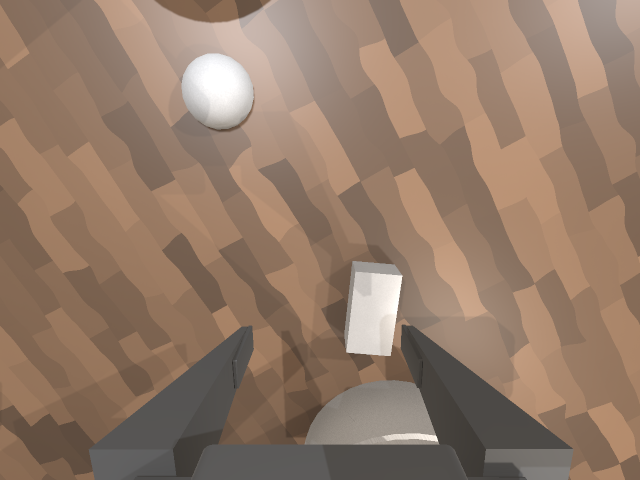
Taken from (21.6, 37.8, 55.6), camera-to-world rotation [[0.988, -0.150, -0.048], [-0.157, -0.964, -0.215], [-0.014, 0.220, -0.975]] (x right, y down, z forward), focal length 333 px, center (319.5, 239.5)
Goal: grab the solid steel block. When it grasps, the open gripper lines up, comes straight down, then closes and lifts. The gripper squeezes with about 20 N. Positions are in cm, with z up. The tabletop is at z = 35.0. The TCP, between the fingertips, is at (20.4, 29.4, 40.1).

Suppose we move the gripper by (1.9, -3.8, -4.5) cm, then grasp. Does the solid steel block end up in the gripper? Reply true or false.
false

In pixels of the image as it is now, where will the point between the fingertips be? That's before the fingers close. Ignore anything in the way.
(363, 350)

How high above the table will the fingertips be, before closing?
0.6 cm

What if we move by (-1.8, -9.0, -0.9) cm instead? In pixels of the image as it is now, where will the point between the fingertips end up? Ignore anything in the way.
(319, 469)

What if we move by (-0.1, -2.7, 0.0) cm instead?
(333, 383)

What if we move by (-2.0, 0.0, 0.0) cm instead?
(288, 342)

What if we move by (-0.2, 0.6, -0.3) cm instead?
(321, 323)

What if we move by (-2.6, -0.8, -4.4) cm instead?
(288, 318)

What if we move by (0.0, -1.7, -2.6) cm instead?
(330, 340)
